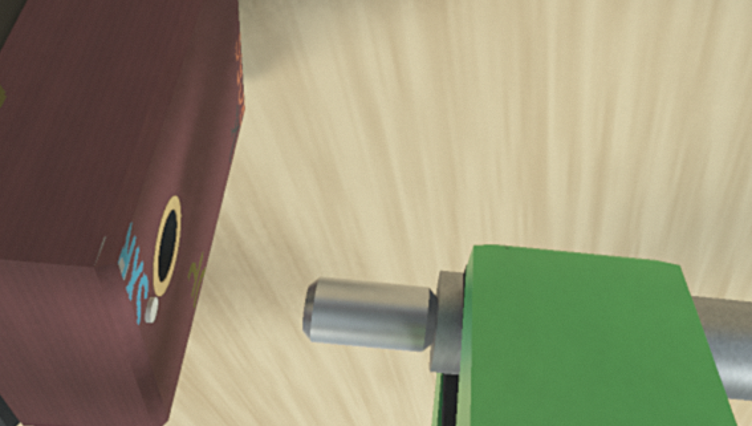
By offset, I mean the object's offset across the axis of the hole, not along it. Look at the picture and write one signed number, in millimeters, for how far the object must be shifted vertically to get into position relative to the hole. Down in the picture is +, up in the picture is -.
-4.1 mm
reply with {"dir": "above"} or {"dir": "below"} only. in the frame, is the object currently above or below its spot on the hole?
{"dir": "below"}
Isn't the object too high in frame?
No
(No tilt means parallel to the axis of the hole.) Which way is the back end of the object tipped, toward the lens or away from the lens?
Toward the lens
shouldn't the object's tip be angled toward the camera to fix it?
yes
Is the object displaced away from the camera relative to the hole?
No
